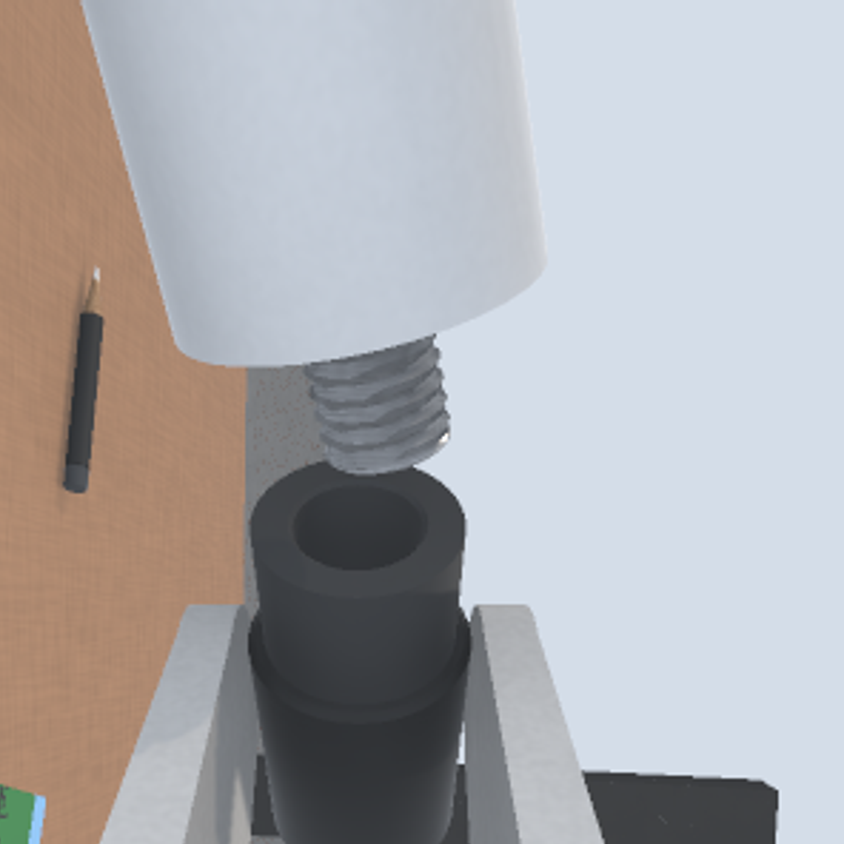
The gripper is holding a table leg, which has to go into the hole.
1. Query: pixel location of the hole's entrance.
(358, 522)

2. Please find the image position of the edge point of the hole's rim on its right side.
(423, 522)

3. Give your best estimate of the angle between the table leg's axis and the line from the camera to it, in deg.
67

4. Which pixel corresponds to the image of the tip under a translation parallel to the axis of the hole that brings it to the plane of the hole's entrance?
(387, 506)

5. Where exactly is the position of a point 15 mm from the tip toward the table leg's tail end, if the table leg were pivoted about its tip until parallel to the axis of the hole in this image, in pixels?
(391, 244)

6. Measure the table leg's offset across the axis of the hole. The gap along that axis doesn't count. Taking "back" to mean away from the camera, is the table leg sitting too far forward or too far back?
too far back

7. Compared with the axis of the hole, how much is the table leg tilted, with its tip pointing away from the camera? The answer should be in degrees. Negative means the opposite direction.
-11

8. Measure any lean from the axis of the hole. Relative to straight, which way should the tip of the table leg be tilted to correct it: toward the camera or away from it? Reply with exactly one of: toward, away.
away

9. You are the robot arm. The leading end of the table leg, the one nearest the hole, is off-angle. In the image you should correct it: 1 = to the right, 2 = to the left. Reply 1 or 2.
2

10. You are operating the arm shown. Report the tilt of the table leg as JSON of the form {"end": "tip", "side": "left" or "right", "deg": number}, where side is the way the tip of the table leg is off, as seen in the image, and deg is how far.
{"end": "tip", "side": "right", "deg": 11}
